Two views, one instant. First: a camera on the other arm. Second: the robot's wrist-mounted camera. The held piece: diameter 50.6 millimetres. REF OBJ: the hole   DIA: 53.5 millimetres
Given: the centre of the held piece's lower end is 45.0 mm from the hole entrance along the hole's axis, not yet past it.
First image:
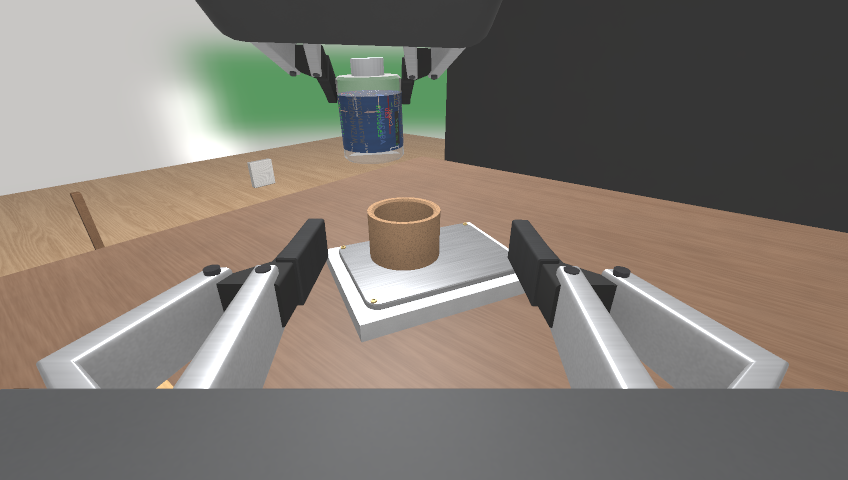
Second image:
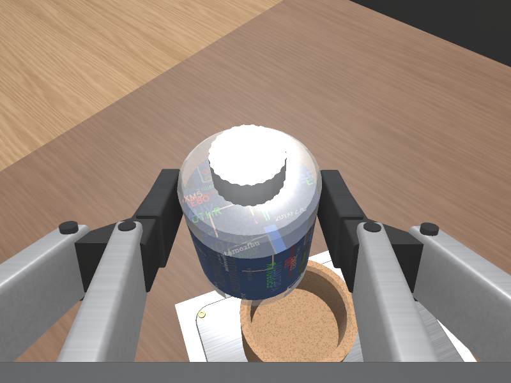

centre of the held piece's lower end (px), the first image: [374, 156]
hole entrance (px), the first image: [403, 209]
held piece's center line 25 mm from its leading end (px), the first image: [372, 126]
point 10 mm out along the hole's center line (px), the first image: [403, 198]
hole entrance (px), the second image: [298, 311]
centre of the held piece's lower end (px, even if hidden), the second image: [254, 255]
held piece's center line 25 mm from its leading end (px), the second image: [252, 229]
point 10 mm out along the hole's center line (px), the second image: [300, 305]
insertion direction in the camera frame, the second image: [0.00, 0.59, 0.80]
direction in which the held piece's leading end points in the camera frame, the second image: [0.03, 0.56, 0.83]
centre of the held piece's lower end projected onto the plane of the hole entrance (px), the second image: [255, 292]
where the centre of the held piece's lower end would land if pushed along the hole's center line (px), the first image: [377, 205]
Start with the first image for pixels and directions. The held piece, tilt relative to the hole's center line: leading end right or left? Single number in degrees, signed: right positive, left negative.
1.4
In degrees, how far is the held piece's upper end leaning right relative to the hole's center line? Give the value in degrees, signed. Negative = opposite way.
-1.4
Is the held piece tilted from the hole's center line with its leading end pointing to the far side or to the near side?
far side
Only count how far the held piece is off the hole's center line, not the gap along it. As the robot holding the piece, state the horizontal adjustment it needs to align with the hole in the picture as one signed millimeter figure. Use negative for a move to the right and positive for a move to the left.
-23.8 mm
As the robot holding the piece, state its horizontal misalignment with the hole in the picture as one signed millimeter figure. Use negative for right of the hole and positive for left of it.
+23.8 mm
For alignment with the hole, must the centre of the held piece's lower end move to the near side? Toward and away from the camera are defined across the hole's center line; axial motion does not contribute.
yes
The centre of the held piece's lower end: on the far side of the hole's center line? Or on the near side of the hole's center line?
far side
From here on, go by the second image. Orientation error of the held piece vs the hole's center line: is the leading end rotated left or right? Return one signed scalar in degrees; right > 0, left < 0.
1.1
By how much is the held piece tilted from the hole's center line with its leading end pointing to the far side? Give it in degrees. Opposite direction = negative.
2.3
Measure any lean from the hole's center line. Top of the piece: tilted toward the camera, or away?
Toward
